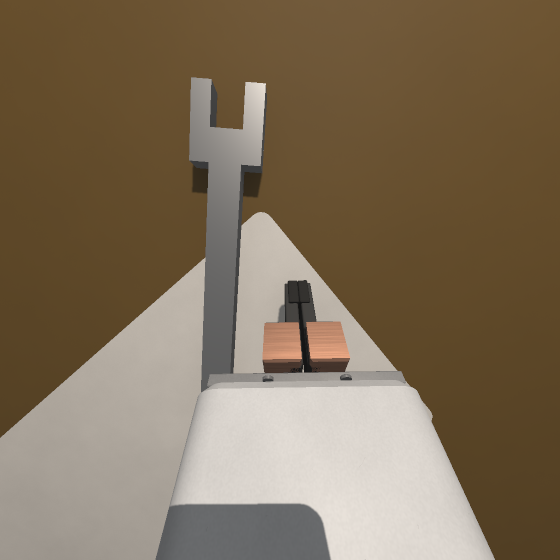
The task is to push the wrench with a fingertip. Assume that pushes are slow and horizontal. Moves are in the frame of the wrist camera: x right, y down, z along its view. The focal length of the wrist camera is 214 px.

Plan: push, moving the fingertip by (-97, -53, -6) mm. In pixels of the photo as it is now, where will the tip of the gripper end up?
(150, 213)

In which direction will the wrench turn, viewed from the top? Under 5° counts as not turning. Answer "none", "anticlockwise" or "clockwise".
anticlockwise
